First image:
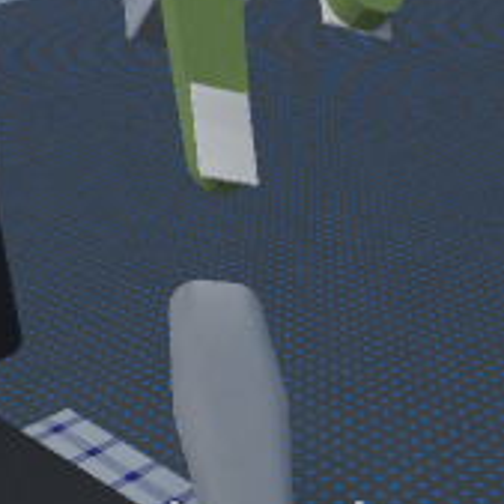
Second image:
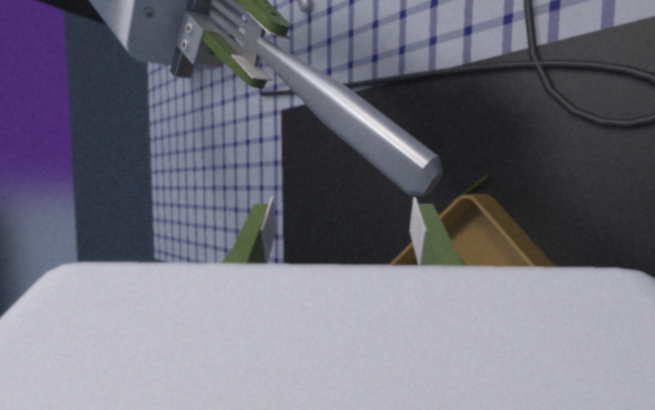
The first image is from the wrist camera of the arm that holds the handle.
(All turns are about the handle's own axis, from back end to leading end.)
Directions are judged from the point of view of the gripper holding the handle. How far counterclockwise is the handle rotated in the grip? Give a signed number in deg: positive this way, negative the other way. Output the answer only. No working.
-7
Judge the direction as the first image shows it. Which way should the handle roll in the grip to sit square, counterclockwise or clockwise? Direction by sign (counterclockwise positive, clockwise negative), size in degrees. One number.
7
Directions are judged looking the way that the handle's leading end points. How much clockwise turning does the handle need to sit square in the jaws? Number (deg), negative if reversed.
-7
